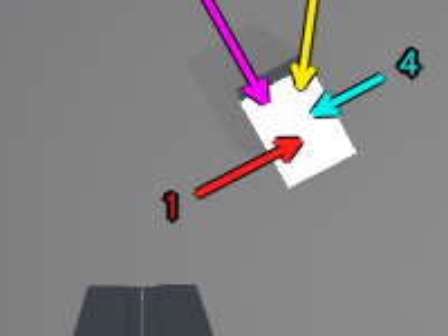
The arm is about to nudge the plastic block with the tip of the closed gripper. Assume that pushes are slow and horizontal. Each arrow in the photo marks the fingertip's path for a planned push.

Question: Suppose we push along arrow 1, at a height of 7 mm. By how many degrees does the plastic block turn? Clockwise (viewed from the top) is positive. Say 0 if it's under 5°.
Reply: -50
